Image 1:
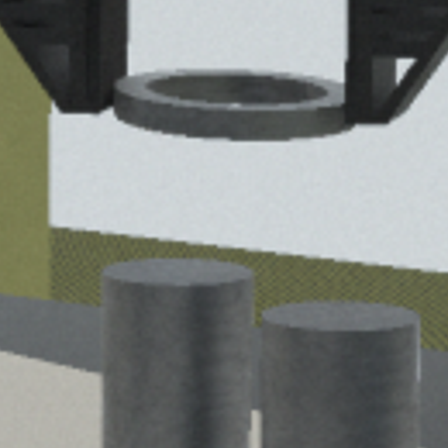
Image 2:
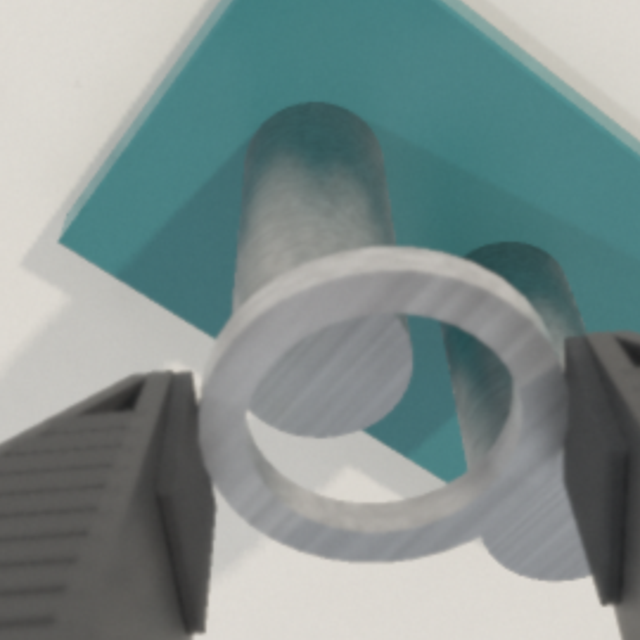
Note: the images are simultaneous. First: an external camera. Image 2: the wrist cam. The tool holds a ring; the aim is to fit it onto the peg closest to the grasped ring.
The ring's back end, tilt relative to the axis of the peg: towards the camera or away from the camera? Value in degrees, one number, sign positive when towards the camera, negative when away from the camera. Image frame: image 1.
2

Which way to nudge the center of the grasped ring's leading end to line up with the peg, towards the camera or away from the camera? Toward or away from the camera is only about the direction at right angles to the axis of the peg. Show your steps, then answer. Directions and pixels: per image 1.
Image 1: leading end at (235, 119), peg at (177, 271)
Image 2: leading end at (378, 401), peg at (320, 364)
Let g be the gap along the axis, d the offset away from image 1's camera, and s the offset to the right in image 1
s ≈ 7.3 mm
In image 1 it looks 19.9 mm out along the axis: 0.98 g + 0.18 d = 19.9
In image 2 it looks 3.5 mm out along the axis: 0.56 g - 0.8 d - 0.23 s = 3.5
Solving: g = 19.0 mm, d = 6.9 mm
Final answer: Towards

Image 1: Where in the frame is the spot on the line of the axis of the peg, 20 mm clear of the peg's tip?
(179, 118)

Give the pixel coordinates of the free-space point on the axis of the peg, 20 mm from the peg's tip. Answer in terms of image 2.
(324, 484)

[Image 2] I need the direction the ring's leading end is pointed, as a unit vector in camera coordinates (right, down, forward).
[-0.01, -0.57, 0.82]

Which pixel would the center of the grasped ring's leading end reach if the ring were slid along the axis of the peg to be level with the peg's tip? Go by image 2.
(368, 294)

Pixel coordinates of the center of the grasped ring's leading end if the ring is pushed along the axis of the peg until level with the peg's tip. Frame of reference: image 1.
(233, 263)

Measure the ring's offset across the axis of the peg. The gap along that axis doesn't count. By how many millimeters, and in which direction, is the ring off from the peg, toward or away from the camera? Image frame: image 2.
8.3 mm toward the camera

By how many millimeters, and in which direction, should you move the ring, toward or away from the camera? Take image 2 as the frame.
8.3 mm away from the camera

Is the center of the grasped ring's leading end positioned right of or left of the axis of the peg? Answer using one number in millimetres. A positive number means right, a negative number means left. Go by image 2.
5.4

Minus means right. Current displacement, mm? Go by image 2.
-5.4 mm

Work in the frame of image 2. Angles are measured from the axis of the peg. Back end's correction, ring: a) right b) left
b
